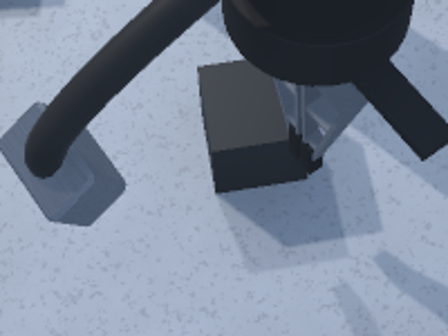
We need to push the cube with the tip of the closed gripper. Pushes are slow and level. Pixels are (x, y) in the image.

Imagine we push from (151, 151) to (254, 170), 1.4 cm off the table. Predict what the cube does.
It slides, and turns counterclockwise by about 40° (seen from above).
